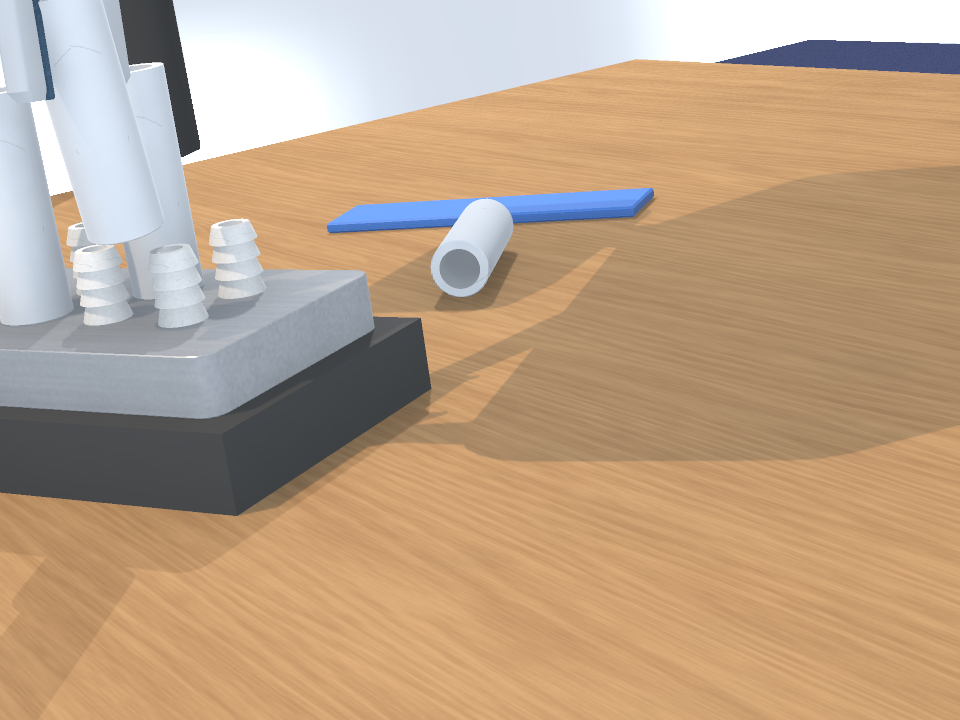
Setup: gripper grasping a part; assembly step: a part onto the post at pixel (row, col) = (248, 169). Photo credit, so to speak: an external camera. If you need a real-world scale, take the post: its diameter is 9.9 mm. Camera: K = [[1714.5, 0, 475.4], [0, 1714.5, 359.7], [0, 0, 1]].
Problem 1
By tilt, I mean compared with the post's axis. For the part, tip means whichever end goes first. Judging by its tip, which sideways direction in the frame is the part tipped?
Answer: Right

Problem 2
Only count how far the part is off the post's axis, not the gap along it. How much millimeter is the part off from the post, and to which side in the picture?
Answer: 7 mm to the left

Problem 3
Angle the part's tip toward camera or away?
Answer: toward

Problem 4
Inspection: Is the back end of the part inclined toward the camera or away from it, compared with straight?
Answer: The back end is inclined 7° toward the camera.

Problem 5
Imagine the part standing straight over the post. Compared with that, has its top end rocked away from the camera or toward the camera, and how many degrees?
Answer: Toward the camera, 7 degrees.

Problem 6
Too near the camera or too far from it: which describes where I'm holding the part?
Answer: Too near the camera.

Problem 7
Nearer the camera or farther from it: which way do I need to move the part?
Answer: Farther from it.

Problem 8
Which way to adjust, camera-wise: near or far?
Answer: Far.
